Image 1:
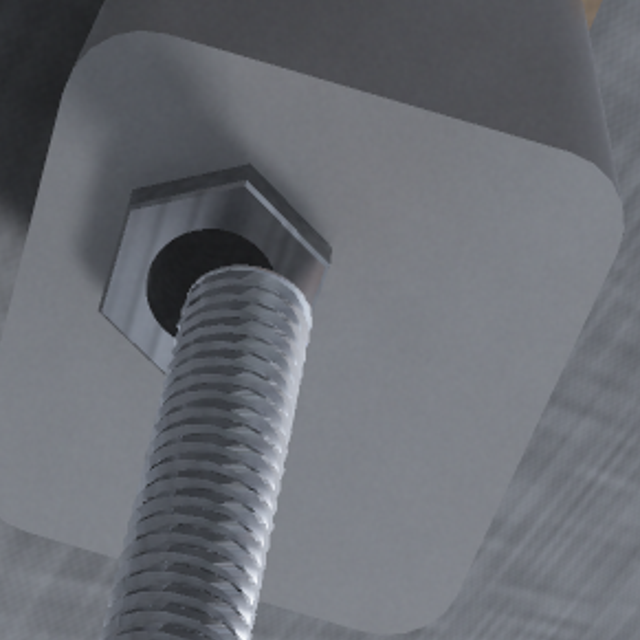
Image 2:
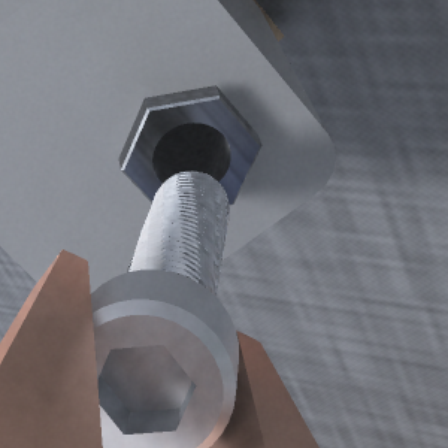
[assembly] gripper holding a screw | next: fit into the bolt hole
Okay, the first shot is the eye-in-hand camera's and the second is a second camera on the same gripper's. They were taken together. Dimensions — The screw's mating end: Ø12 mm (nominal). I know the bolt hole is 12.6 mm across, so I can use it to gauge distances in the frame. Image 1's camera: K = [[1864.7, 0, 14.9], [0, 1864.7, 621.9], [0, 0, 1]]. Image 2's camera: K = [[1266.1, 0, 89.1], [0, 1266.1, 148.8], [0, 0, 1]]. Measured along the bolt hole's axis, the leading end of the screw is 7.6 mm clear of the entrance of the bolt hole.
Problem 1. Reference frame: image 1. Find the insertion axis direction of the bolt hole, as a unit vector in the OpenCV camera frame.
[0.18, -0.58, 0.80]
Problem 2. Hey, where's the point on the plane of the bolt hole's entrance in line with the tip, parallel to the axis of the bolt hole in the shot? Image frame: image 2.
(185, 183)
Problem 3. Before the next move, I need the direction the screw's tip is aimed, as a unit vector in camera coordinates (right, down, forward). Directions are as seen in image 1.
[0.23, -0.79, 0.57]
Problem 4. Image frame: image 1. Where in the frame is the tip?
(248, 309)
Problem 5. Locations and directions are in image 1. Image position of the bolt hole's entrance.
(211, 290)
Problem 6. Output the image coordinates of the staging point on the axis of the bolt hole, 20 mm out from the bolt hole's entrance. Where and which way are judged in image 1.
(188, 389)
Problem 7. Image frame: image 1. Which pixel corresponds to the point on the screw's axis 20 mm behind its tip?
(212, 473)
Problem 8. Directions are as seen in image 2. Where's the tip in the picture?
(192, 206)
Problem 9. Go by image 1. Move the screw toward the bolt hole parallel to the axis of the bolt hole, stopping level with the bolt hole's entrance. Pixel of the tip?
(254, 274)
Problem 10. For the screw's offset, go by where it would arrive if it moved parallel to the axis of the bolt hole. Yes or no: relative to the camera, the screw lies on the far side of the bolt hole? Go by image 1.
No
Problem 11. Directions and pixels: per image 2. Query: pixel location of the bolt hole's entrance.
(191, 158)
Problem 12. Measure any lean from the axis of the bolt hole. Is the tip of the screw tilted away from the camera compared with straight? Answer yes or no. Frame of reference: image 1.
no
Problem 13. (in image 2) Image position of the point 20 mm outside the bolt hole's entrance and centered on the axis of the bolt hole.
(211, 220)
